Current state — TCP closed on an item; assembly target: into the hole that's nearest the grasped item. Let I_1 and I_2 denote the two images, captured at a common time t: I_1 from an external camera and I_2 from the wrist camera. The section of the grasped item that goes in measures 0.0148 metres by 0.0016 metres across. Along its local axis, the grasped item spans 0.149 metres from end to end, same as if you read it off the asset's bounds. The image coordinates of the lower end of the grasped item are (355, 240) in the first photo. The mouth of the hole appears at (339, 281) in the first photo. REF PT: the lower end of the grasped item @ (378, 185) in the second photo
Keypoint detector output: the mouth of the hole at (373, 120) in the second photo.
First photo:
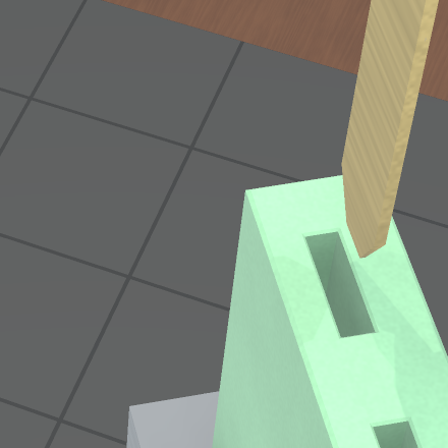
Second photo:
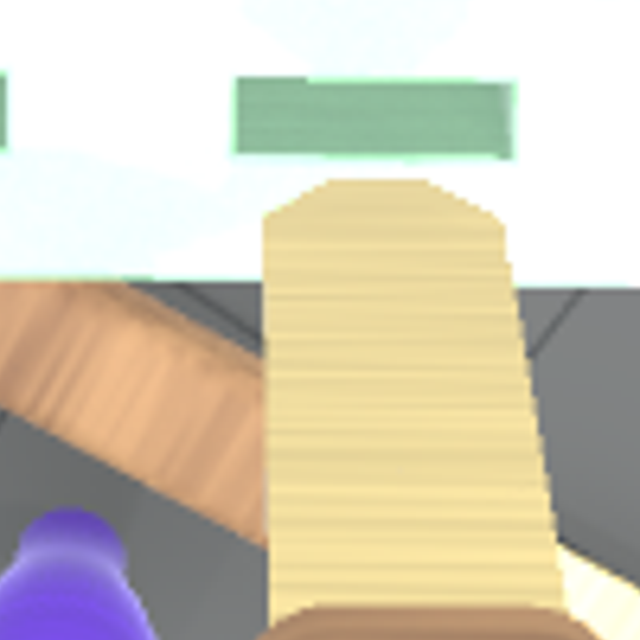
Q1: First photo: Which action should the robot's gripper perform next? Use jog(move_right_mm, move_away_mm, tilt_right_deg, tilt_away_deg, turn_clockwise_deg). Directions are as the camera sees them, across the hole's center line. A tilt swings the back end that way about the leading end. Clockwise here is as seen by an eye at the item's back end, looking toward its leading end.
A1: jog(-1.0, -0.7, 0, -1, 0)

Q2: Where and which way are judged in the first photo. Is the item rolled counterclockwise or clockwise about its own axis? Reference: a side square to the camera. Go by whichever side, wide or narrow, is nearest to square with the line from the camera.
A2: counterclockwise
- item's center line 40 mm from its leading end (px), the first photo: (396, 37)
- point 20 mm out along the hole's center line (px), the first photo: (357, 192)
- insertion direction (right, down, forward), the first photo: [0.01, 0.61, 0.79]
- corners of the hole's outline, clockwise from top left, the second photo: (235, 79), (515, 84), (510, 160), (234, 155)
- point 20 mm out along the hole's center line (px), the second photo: (379, 225)
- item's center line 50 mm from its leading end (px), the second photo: (407, 504)
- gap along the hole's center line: 9.1 mm
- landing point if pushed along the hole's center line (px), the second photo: (375, 139)
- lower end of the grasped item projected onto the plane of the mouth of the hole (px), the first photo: (347, 279)

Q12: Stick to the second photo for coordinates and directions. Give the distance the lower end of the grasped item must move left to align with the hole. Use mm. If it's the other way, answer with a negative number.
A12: 0.1
